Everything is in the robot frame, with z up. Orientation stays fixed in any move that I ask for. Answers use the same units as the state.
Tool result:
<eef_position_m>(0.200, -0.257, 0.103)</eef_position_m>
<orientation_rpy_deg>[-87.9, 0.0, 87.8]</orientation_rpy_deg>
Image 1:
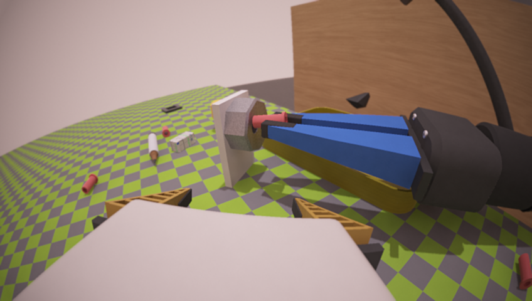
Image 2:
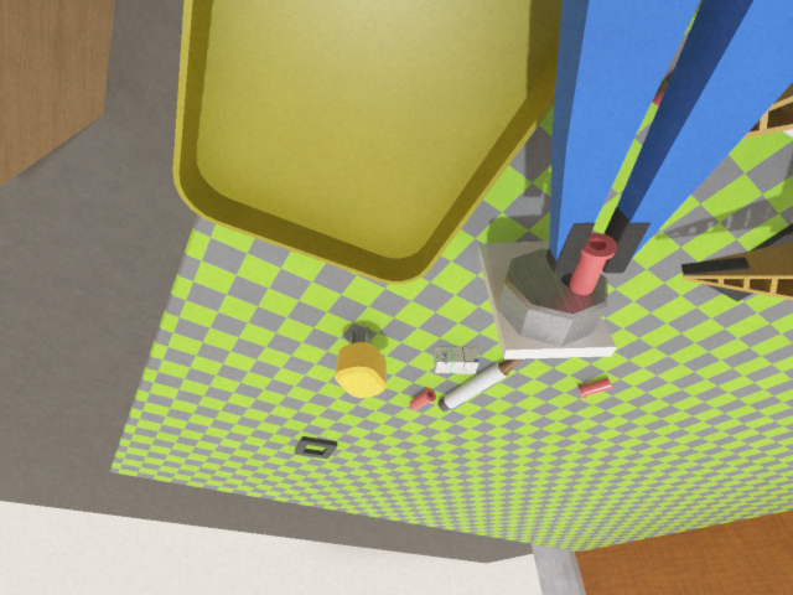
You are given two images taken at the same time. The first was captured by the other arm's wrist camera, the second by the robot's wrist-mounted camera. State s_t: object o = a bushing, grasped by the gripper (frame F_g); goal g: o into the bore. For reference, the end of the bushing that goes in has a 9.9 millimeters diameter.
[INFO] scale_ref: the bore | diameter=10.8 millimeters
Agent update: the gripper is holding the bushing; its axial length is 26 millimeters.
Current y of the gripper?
-0.257
